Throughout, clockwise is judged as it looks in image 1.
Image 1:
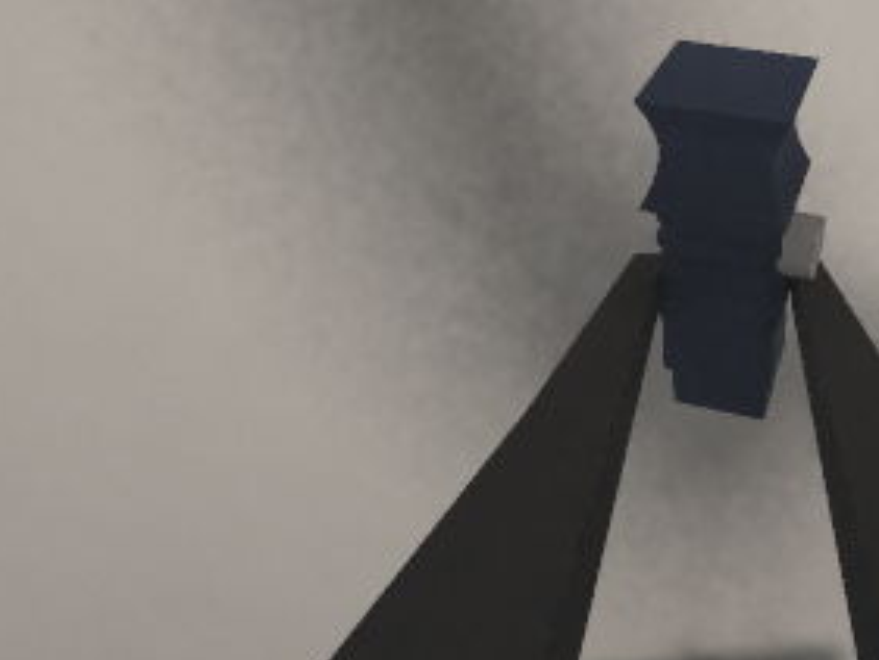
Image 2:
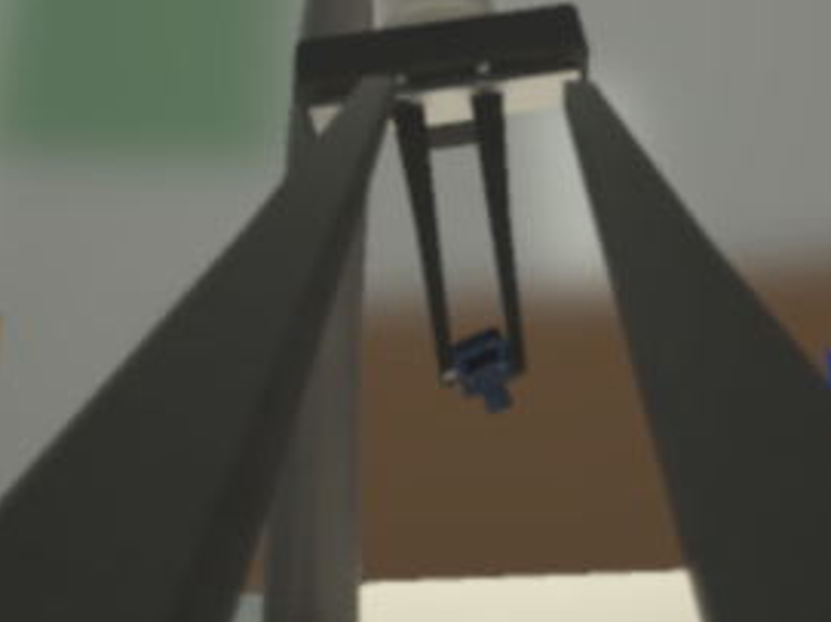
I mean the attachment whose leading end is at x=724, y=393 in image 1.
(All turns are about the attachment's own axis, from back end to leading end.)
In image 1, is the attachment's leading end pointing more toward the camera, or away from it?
Away

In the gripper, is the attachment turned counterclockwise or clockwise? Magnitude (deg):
Clockwise, 14.2°
